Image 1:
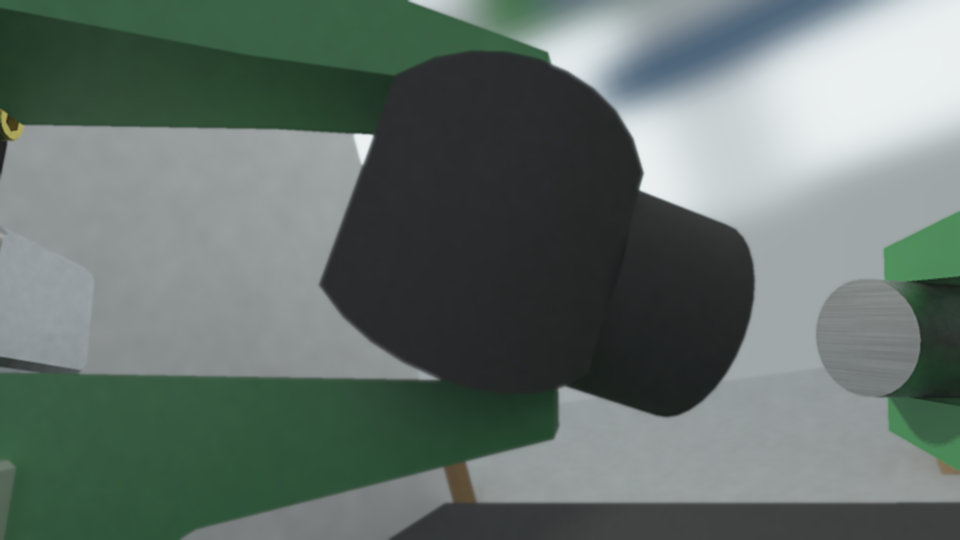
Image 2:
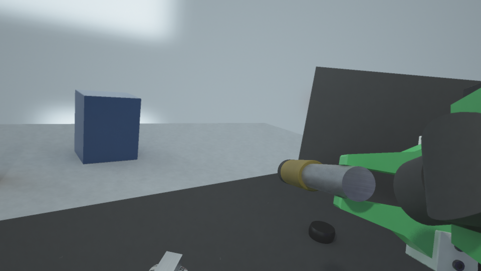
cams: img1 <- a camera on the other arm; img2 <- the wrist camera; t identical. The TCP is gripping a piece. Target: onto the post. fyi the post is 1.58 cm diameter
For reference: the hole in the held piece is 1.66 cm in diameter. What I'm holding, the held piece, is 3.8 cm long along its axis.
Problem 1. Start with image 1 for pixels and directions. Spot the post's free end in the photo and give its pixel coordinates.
(862, 337)
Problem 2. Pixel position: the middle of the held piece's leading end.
(685, 318)
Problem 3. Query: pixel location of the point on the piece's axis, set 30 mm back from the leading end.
(430, 227)
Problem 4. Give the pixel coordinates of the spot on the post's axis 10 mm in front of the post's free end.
(799, 334)
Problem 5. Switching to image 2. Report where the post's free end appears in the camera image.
(358, 183)
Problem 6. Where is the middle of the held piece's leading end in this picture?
(423, 191)
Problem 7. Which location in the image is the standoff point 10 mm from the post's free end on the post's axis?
(371, 186)
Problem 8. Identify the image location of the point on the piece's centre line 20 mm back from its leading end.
(475, 179)
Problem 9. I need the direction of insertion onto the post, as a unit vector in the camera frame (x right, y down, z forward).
[-0.09, 0.08, 0.99]
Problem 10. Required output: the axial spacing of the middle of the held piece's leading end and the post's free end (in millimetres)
31.1 mm
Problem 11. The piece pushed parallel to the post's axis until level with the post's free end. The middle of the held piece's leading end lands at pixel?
(373, 183)
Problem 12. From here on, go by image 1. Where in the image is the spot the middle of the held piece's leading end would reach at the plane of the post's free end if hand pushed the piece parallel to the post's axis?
(910, 328)
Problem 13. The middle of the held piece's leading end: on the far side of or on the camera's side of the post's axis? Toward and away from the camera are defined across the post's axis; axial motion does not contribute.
camera's side
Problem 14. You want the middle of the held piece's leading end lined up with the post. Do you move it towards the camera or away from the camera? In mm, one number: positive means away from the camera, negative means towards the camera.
6.6
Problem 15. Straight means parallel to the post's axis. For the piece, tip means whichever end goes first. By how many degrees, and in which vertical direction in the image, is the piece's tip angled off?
15.8° down
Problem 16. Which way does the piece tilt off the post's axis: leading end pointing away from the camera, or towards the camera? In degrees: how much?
towards, 1.5°
